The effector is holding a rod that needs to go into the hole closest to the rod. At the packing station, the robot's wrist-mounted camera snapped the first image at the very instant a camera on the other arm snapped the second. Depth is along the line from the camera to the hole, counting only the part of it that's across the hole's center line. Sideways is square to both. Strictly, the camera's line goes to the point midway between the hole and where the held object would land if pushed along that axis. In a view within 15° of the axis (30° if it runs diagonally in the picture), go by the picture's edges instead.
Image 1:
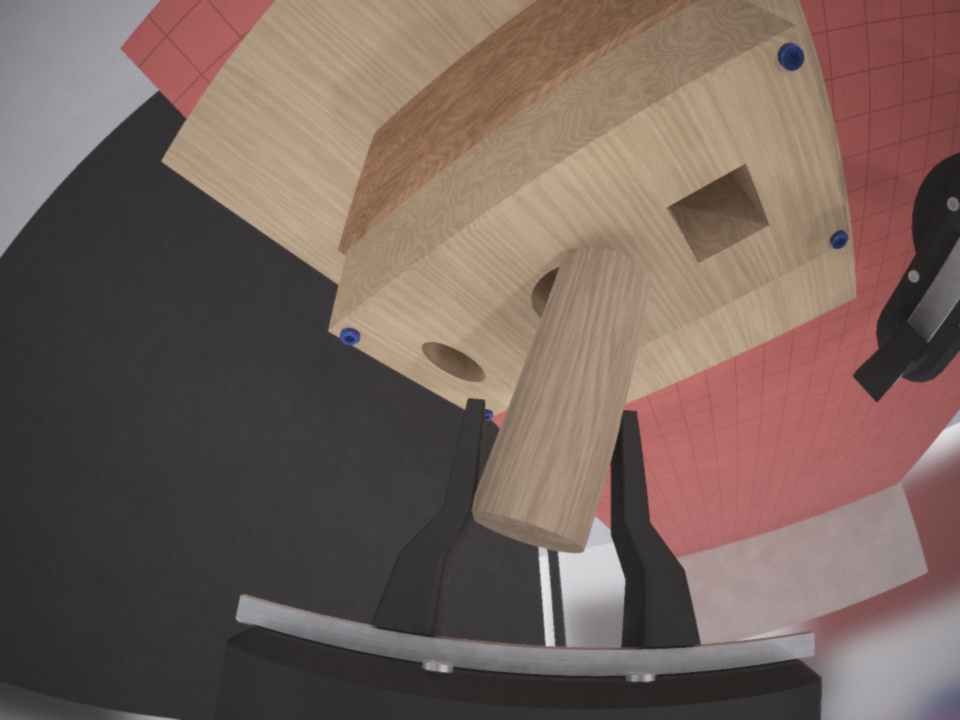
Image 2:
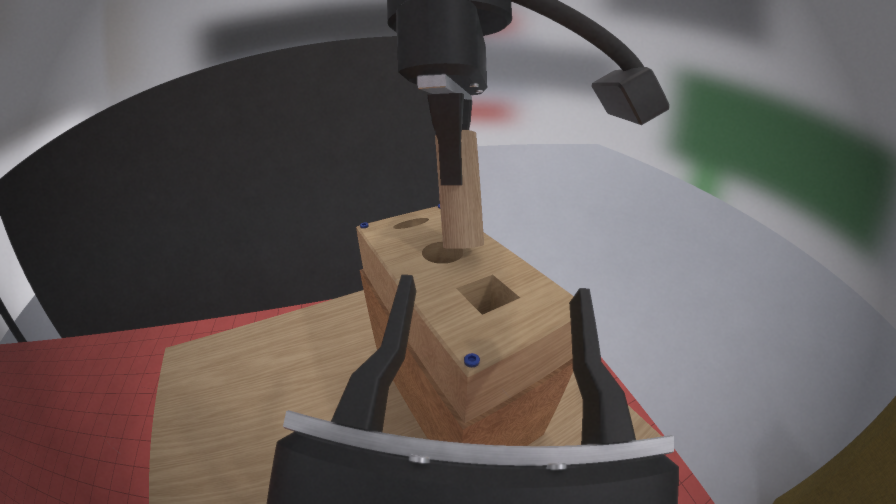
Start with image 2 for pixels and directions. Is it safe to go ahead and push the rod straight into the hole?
No. Swing the rod's tail end 4 deg to the right and 23 deg nearer to the camera, pivoting on its tip. Shift the rod 0.0132 m to the left and 0.0065 m further from the camera. Then slide it straight in.
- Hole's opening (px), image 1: [575, 296]
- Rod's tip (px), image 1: [603, 282]
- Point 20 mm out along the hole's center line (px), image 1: [587, 348]
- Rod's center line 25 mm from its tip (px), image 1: [582, 358]
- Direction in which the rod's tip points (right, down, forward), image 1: [0.35, -0.82, 0.45]
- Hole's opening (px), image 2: [442, 252]
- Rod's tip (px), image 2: [463, 245]
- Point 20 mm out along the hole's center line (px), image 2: [442, 224]
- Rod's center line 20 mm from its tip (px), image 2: [461, 213]
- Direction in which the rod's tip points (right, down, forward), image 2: [0.07, 0.99, 0.14]
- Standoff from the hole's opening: 0.0086 m
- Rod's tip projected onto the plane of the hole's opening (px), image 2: [463, 257]
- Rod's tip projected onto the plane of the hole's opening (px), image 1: [597, 261]
